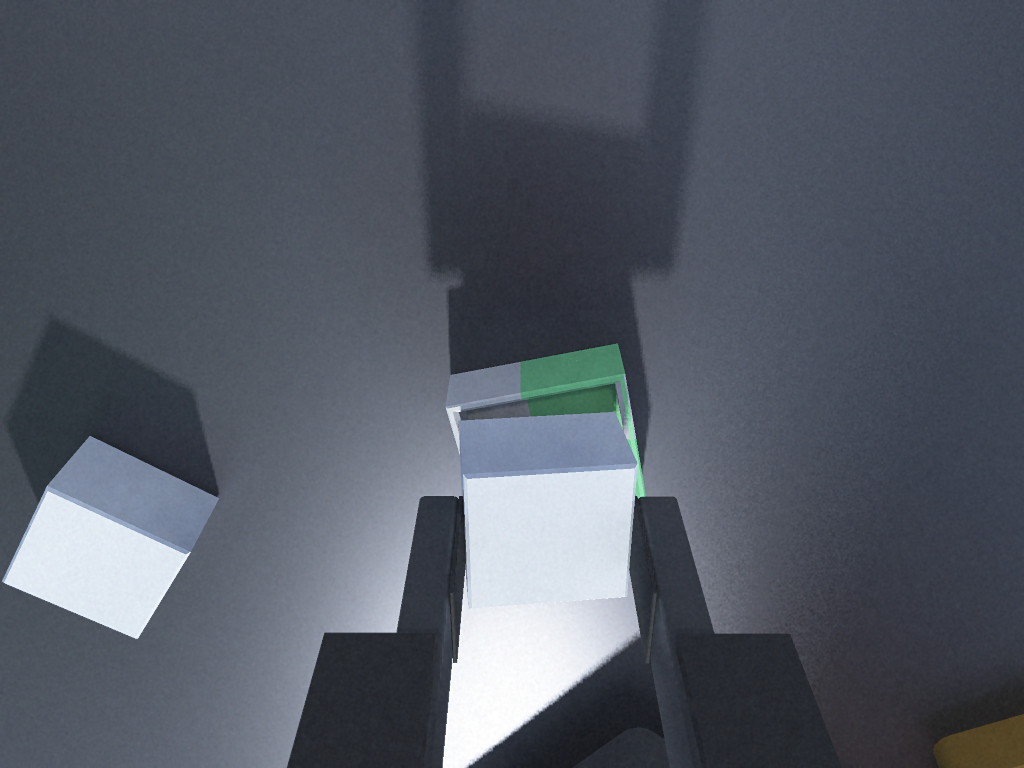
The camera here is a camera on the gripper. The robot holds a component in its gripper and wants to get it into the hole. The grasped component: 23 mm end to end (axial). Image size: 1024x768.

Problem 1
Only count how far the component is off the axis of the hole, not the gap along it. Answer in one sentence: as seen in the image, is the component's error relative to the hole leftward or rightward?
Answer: Its error is leftward.
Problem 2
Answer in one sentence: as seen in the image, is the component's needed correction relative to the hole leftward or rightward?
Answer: Its needed correction is rightward.
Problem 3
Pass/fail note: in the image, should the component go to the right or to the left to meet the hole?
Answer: To the right
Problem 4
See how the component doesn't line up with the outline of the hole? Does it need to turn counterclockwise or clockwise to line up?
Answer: counterclockwise
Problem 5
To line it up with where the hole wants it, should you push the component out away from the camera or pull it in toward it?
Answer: Pull in
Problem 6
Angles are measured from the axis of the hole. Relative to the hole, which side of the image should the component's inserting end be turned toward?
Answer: Right
